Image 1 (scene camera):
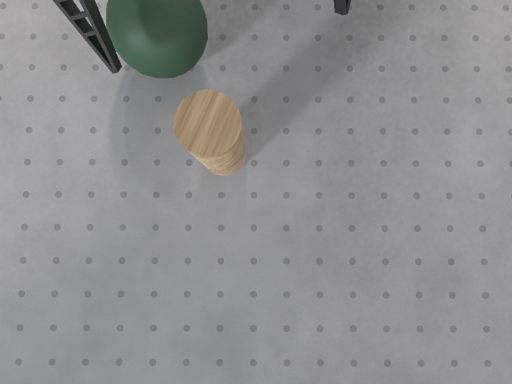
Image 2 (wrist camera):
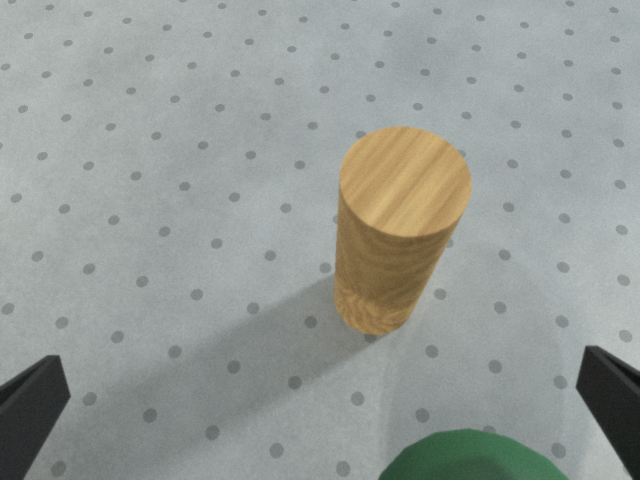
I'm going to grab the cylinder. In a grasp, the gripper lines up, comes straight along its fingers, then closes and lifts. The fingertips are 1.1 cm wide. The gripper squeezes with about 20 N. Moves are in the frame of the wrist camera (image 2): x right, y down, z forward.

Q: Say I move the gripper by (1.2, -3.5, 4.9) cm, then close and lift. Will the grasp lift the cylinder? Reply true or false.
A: true

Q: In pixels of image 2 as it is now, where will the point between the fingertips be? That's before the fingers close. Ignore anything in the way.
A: (359, 216)

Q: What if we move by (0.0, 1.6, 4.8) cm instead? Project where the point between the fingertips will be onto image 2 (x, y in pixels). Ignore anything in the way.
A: (321, 380)

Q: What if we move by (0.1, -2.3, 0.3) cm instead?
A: (326, 260)

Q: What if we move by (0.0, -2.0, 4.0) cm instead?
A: (321, 267)

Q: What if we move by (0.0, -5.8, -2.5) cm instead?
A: (323, 54)
